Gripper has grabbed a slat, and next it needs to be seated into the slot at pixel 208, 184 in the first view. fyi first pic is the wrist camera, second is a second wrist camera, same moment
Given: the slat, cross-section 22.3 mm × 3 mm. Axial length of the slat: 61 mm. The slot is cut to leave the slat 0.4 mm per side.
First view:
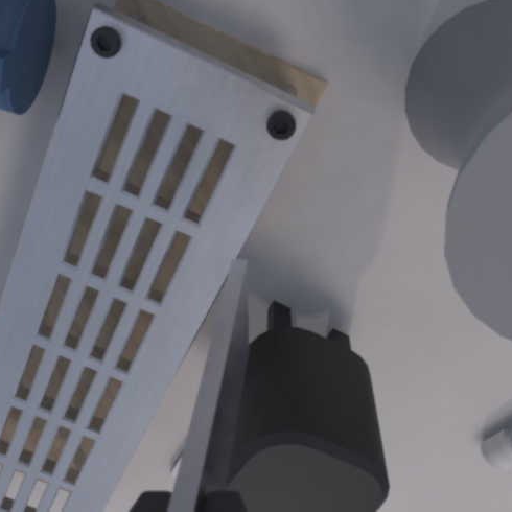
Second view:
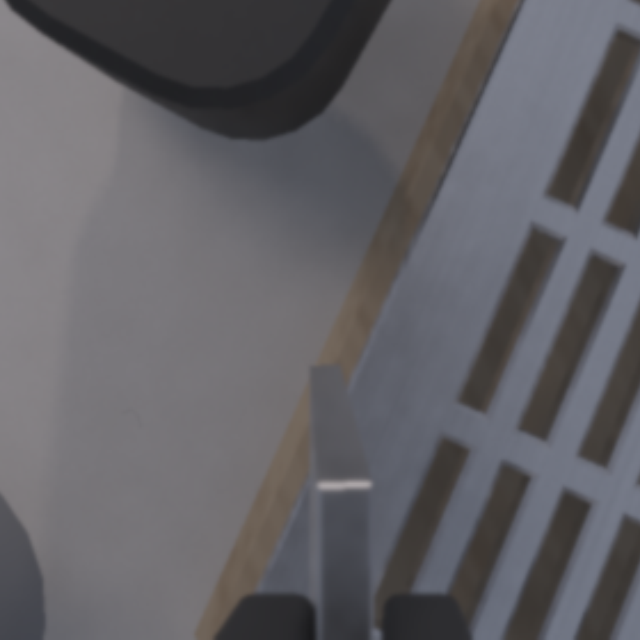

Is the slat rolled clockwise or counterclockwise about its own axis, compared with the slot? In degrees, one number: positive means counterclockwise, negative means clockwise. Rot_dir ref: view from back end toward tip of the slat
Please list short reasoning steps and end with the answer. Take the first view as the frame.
Across its tip, its midline runs from [233, 305] to [248, 306]
Matched to the slot, that would run from [234, 302] to [247, 308]
So it's rolled about 25° counterclockwise
Final answer: 25
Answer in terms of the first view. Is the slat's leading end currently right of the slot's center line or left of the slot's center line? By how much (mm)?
right, 14.6 mm
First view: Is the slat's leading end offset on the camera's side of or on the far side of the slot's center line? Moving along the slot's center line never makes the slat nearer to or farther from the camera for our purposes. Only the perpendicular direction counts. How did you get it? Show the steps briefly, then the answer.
The first view: tip at [241, 305], slot at [208, 184]
The second view: tip at [325, 483], slot at [418, 536]
Let g be the gap along the axis, d the offset away from the first view's camera, and s the offset to the right in the first view
s ≈ 14.6 mm
In the first view it looks 20.3 mm out along the axis: 0.44 g + 0.89 d - 0.1 s = 20.3
In the second view it looks -7.9 mm out along the axis: 0.23 g - 0.78 d - 0.59 s = -7.9
Solving: g = 32.1 mm, d = 8.6 mm
Final answer: far side
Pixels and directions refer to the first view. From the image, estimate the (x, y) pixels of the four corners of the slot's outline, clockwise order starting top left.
[219, 140], [234, 147], [197, 225], [183, 218]
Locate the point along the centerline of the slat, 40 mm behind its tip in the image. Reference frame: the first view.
[208, 462]
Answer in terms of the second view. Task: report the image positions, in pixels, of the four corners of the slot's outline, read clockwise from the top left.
[443, 437], [471, 450], [392, 637], [363, 624]
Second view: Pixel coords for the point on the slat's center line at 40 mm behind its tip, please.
[336, 595]
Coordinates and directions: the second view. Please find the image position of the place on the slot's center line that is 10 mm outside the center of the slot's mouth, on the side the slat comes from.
[425, 557]
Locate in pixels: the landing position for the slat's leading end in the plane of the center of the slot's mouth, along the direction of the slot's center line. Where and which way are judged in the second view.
[319, 432]
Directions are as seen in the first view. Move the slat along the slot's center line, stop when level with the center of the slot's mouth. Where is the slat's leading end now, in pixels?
[256, 231]
